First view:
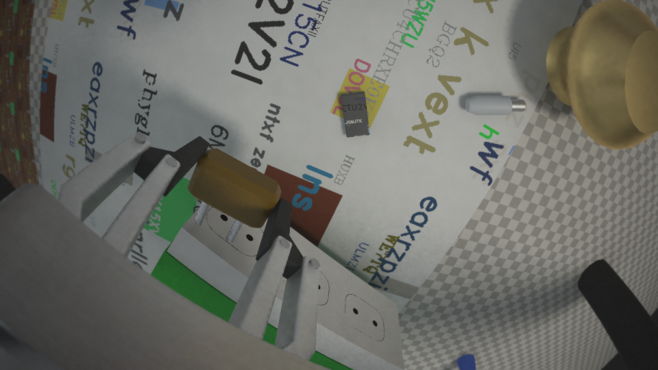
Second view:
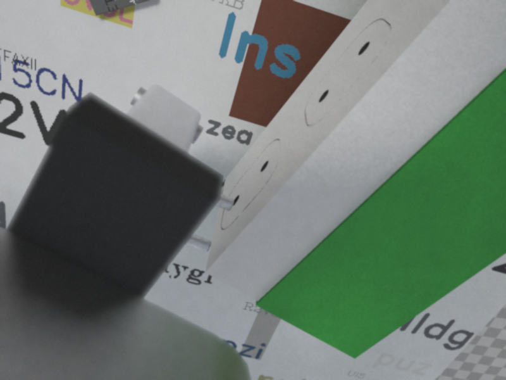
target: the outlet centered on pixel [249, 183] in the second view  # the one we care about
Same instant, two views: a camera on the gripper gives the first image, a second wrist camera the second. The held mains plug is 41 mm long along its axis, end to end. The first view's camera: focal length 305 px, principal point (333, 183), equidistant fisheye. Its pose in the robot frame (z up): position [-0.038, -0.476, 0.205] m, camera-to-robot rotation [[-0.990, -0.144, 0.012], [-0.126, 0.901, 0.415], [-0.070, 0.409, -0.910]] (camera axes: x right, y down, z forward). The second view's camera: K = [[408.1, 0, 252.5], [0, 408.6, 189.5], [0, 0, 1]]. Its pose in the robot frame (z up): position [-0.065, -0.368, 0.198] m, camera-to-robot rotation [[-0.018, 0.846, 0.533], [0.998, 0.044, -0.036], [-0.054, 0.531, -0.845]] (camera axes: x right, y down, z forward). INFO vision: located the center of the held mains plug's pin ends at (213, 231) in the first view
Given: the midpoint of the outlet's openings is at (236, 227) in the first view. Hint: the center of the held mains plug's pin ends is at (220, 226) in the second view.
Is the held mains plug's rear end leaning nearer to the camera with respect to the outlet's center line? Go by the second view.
No
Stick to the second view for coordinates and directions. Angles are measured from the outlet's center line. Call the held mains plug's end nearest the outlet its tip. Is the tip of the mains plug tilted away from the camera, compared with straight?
No
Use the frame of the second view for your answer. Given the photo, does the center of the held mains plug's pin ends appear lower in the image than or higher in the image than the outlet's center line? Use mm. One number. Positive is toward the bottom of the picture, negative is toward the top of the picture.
19
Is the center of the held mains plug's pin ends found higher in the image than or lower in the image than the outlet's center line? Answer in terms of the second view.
Lower
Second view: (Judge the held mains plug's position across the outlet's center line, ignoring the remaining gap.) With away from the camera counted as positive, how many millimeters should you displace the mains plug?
12 mm
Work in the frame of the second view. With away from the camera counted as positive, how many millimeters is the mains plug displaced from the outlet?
-12 mm
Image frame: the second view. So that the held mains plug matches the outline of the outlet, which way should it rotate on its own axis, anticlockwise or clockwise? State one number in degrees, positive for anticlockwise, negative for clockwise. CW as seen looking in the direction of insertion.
-5
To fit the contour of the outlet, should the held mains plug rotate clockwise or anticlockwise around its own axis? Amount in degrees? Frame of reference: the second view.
5 degrees clockwise
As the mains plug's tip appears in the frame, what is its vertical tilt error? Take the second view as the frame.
Tip tilted up
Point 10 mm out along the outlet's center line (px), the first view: (245, 217)
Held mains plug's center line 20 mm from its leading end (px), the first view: (226, 204)
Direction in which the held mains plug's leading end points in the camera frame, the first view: [-0.53, 0.75, 0.38]
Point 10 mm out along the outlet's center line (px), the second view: (227, 170)
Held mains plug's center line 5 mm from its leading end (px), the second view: (207, 221)
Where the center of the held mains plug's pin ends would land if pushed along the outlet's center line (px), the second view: (230, 232)
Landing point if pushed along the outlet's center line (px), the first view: (209, 236)
